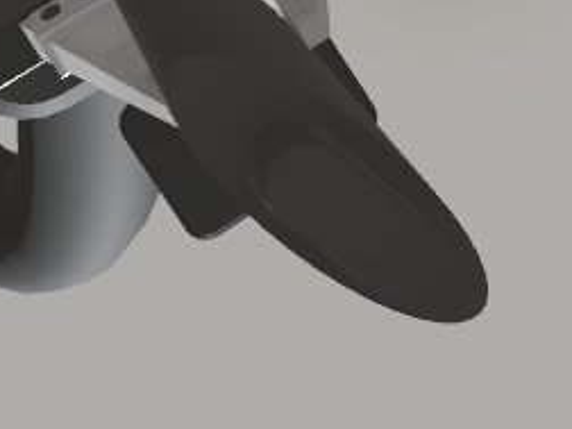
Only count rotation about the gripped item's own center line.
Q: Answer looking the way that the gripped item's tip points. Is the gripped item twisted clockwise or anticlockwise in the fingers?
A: clockwise
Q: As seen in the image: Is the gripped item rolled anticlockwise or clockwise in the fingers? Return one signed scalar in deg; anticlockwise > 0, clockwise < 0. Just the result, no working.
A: 19
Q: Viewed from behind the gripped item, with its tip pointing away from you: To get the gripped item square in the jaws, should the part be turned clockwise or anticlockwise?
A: anticlockwise
